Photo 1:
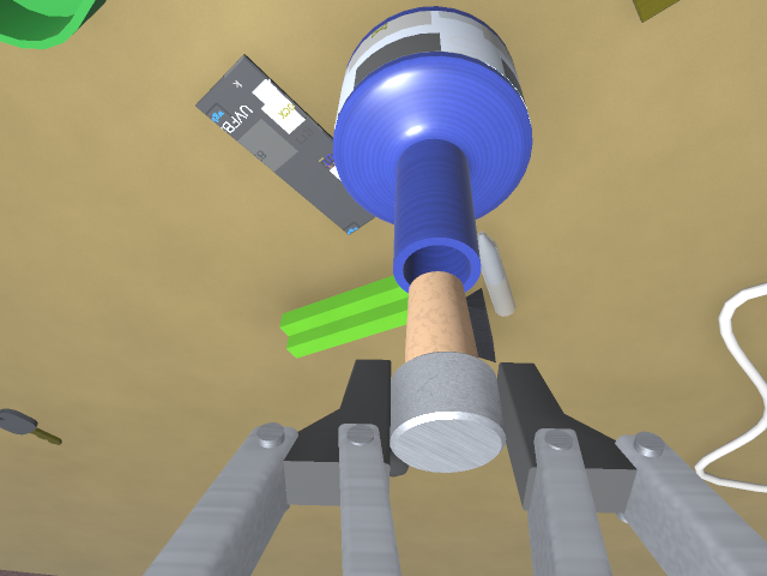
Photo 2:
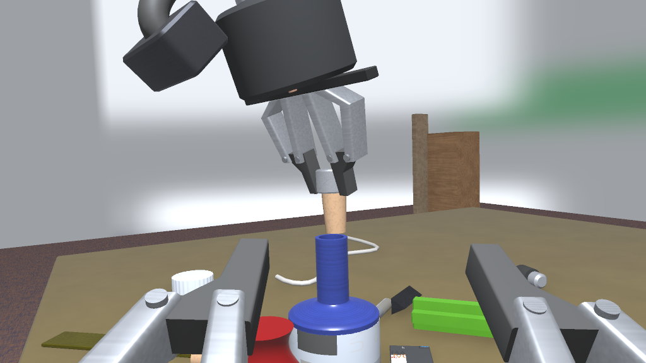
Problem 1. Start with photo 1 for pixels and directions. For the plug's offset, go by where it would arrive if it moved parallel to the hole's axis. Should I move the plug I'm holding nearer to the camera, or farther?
I should move it nearer.

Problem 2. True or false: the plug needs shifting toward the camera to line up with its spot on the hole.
True

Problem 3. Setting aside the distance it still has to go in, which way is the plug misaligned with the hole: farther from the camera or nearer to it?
Farther
